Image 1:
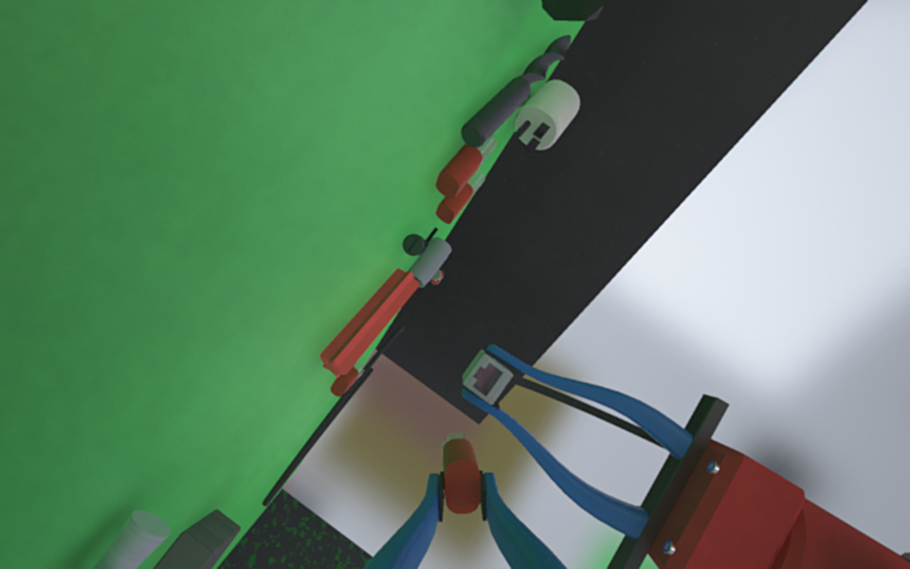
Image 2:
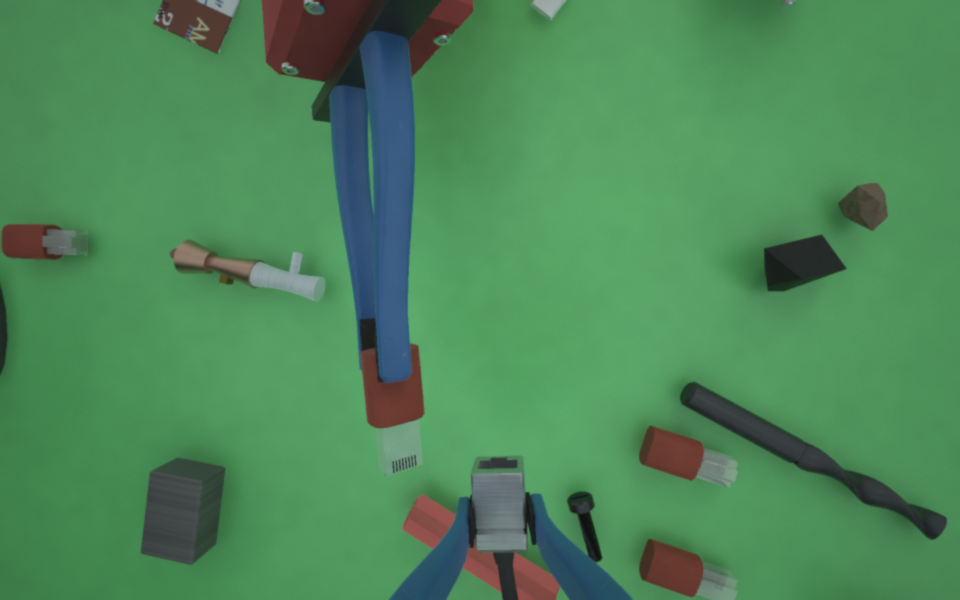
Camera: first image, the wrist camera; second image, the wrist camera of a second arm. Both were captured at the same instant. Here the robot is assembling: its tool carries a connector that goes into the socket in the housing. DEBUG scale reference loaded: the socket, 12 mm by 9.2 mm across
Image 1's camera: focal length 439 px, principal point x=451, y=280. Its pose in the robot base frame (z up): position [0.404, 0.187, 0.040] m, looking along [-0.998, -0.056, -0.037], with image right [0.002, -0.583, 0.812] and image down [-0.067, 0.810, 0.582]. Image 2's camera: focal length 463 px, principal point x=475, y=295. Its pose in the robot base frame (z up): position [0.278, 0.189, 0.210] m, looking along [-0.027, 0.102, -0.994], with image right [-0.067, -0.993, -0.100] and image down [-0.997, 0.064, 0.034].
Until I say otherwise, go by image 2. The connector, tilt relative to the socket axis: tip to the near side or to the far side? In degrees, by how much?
5° to the far side
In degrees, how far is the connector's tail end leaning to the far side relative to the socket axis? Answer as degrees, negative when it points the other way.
-5
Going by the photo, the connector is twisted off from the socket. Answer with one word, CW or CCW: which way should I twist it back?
CW
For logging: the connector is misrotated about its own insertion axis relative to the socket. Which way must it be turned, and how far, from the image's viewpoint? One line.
clockwise 37 degrees
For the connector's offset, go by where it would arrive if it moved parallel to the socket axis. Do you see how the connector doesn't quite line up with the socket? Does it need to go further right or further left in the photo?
It needs to go further right.
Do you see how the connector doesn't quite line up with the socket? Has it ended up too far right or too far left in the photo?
It's ended up too far left.
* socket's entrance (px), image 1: x=487, y=379
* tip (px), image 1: x=455, y=447
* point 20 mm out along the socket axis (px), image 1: x=491, y=387
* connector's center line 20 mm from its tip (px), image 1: x=459, y=466
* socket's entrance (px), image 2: x=497, y=464
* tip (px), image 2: x=400, y=466
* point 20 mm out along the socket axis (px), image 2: x=493, y=399
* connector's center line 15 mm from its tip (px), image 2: x=396, y=418
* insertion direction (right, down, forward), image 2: [0.07, 1.00, 0.01]
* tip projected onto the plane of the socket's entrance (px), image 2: x=401, y=472
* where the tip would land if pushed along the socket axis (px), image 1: x=455, y=445
